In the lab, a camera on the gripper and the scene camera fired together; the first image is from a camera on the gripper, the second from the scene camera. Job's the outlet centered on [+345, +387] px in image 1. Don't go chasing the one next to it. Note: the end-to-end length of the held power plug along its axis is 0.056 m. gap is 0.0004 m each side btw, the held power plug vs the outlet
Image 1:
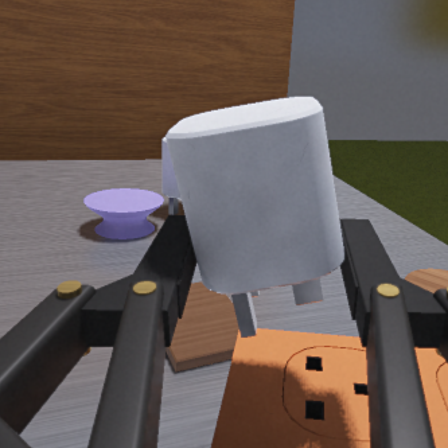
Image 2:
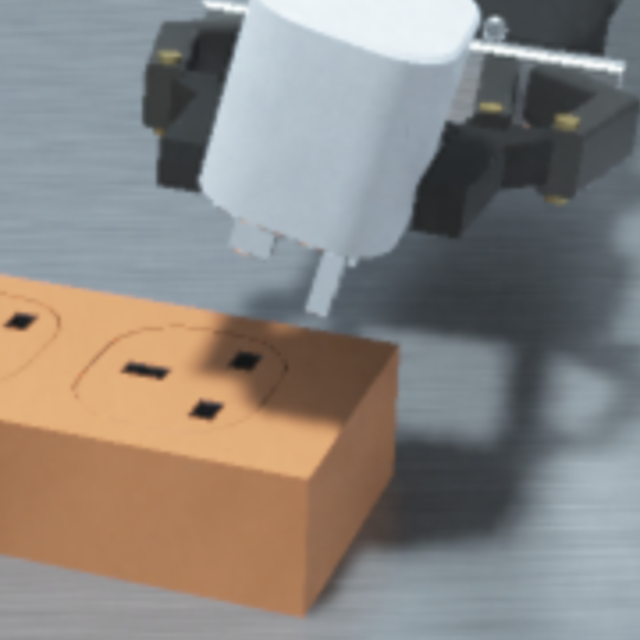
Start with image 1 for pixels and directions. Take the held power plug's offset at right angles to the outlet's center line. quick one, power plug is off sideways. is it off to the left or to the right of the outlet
to the left
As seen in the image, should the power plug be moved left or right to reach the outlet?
Right
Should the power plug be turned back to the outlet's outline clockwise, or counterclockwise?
clockwise
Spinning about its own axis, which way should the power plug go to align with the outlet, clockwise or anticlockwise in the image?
It should go clockwise.
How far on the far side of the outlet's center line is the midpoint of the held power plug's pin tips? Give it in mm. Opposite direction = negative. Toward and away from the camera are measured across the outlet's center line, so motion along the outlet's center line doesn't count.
-2.6
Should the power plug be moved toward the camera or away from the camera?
away from the camera
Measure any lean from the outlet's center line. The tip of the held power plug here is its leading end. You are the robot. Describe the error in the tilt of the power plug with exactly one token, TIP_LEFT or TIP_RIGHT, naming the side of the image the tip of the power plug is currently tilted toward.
TIP_RIGHT
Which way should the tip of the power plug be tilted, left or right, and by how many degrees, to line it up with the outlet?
Left, 15 degrees
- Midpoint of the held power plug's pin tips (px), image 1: [283, 305]
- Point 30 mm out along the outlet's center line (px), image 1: [357, 301]
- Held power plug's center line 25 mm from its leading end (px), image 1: [267, 225]
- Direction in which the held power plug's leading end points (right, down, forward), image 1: [0.16, 0.93, 0.32]
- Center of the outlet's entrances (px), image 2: [181, 376]
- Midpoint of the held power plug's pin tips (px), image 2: [286, 265]
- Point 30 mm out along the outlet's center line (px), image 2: [181, 237]
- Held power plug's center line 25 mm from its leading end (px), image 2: [322, 149]
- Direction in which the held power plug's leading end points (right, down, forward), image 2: [-0.24, 0.77, 0.59]
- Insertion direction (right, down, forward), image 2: [-0.01, 0.84, 0.53]
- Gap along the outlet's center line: 27.2 mm
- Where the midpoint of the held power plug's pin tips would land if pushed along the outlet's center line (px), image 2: [283, 392]
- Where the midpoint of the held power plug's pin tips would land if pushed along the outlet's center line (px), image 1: [276, 384]
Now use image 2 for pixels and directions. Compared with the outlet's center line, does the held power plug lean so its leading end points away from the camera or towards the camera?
Away
